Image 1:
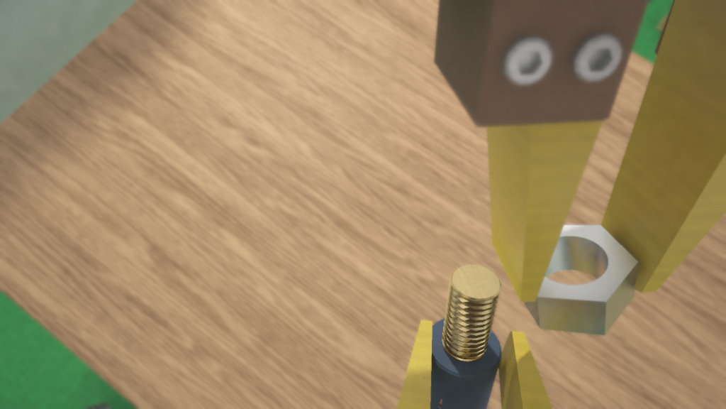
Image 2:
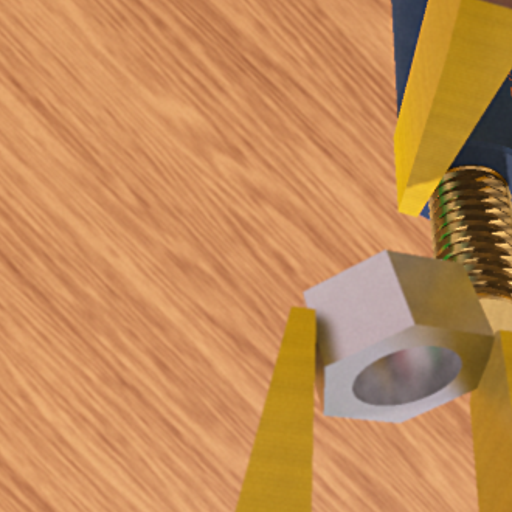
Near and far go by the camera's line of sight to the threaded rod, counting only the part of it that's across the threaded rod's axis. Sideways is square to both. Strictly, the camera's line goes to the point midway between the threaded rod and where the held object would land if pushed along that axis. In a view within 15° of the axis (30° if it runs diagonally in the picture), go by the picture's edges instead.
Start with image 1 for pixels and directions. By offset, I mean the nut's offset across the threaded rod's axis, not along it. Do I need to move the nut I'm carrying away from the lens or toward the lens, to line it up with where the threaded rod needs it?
I need to move it away from the lens.
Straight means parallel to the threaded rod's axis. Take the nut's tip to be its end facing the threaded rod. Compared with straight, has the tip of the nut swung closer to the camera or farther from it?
farther
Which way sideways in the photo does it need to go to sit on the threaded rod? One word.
left
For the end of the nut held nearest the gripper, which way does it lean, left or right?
left
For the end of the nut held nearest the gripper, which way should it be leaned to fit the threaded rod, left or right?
right
